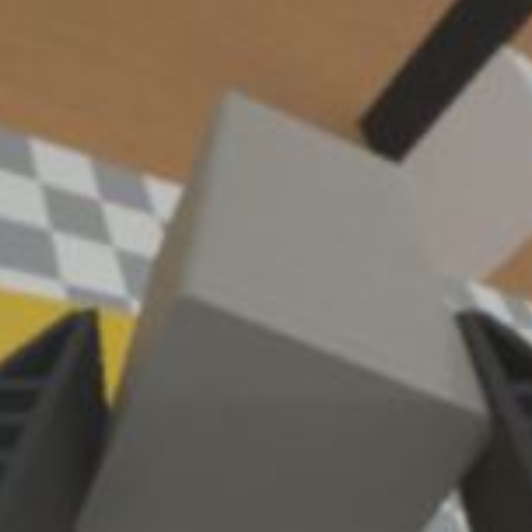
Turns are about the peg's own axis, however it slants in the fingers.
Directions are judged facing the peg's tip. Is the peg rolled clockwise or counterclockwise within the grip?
counterclockwise
